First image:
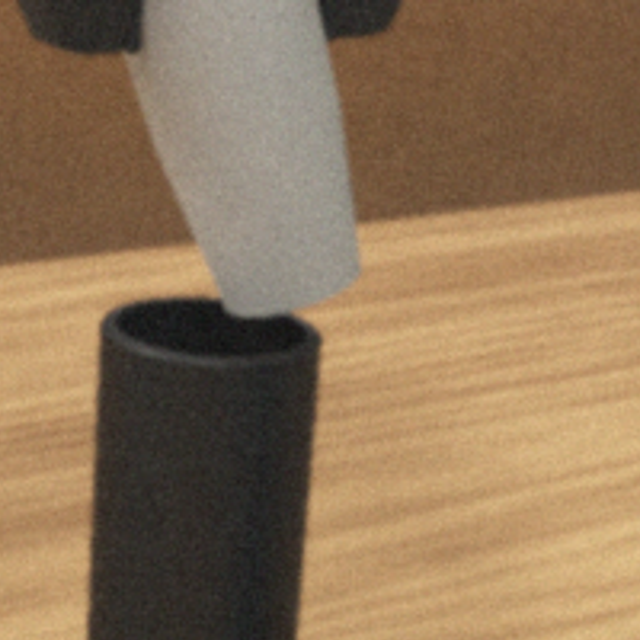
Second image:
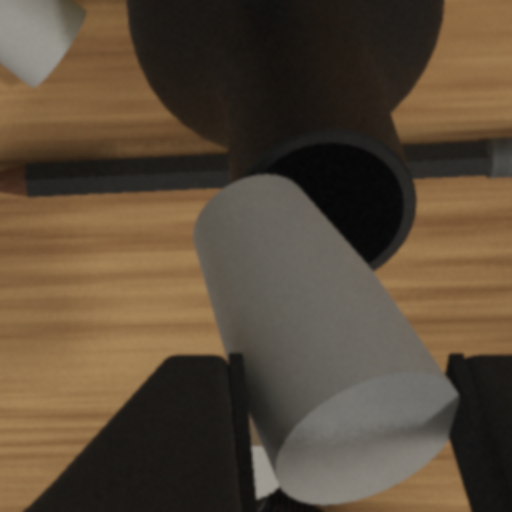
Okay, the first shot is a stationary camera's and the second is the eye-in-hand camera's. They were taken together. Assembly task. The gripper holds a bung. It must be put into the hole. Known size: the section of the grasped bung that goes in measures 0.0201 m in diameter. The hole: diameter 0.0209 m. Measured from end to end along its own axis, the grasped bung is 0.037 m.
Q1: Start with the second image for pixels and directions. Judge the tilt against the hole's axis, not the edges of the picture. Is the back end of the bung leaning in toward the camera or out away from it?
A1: away

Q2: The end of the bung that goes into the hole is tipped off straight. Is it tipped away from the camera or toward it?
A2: toward

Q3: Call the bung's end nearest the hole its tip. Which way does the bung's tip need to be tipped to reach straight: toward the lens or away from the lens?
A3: Away from the lens, by 12°.

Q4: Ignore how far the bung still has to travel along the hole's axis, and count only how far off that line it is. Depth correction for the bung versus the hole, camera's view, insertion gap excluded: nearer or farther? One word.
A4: farther

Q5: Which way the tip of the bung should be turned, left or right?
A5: It should be turned to the right.

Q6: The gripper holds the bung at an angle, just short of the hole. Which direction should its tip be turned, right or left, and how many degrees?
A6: Right, 16 degrees

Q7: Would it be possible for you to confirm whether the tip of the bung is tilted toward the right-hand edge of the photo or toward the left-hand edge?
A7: It is tilted toward the left-hand edge.

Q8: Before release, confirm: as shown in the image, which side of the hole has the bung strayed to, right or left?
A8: Left
